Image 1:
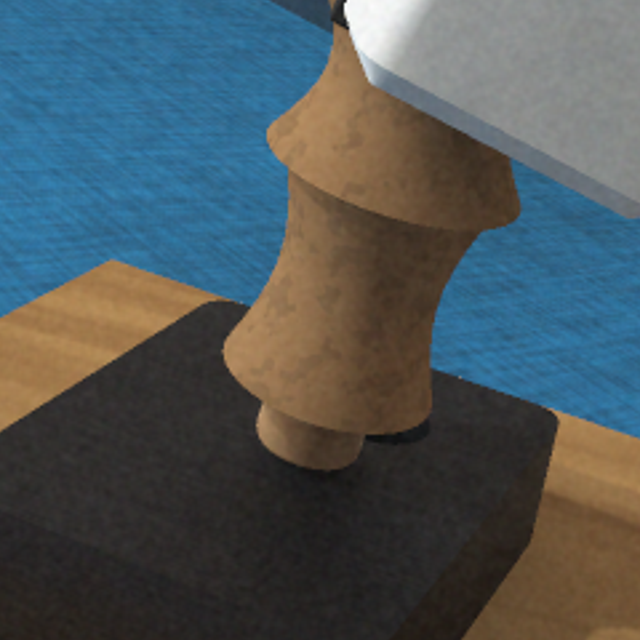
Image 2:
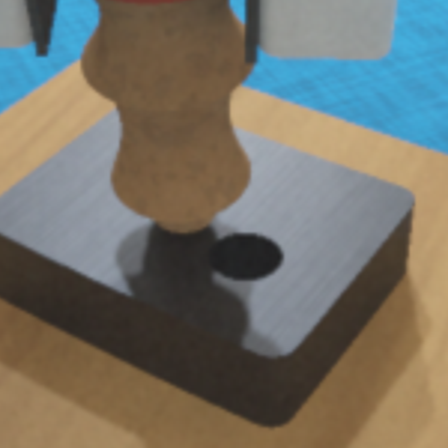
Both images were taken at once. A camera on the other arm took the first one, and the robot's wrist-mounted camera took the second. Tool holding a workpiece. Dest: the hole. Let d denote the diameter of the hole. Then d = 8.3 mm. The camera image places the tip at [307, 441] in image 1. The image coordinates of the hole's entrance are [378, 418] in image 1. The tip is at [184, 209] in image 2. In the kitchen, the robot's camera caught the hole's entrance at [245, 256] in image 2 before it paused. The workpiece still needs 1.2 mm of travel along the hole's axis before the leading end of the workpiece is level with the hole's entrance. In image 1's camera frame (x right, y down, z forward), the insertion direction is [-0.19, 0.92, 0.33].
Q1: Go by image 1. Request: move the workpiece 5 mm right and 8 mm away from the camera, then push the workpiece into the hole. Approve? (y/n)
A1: No. Tilt the workpiece's rear end 7 degrees left, pivoting on its tip. Then make that move, and guide it straight in.
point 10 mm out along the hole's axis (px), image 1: [402, 301]
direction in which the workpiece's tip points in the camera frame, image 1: [-0.30, 0.89, 0.36]
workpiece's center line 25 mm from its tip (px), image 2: [166, 31]
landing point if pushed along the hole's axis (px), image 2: [184, 217]
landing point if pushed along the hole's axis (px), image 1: [304, 455]
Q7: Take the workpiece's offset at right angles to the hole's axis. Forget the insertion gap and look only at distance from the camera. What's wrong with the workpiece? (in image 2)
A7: Too far from the camera.
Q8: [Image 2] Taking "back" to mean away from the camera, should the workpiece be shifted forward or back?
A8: forward
